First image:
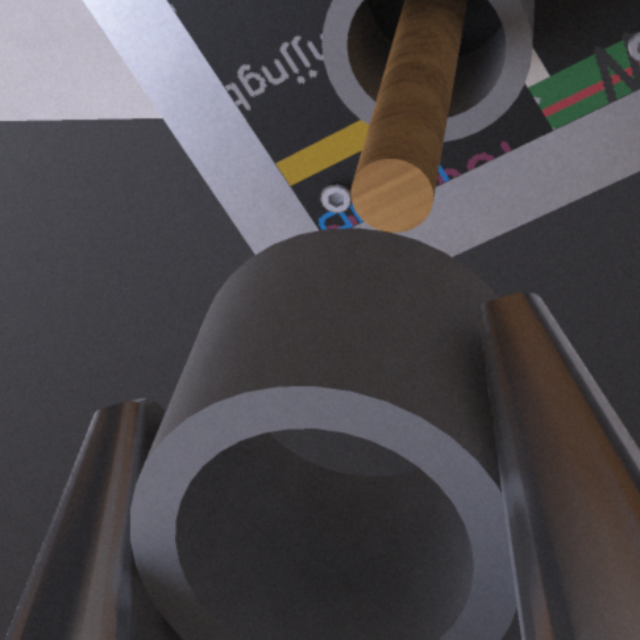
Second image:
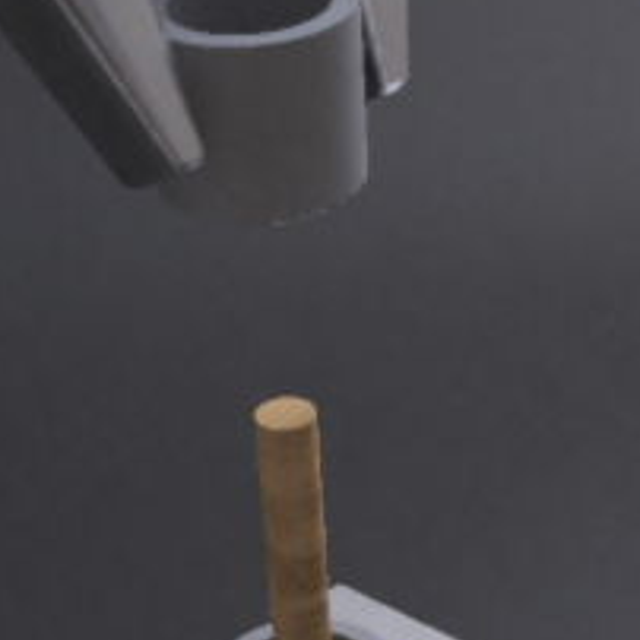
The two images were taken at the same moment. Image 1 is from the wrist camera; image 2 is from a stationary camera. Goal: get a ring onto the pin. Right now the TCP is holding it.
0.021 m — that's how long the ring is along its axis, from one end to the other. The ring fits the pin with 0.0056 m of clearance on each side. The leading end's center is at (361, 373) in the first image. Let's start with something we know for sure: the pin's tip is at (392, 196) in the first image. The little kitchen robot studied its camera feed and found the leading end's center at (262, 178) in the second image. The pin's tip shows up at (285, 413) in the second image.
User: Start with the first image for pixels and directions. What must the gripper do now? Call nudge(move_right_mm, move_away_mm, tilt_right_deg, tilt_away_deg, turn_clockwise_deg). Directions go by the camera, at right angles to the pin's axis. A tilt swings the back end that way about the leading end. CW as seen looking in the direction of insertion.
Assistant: nudge(-0.7, 1.2, 0, 0, 0)
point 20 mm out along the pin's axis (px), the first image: (368, 298)
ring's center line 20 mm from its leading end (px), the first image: (324, 539)
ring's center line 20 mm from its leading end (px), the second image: (249, 14)
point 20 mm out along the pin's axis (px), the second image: (274, 272)
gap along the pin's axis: 33 mm
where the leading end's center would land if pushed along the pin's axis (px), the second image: (280, 418)
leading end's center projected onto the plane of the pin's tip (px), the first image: (401, 187)
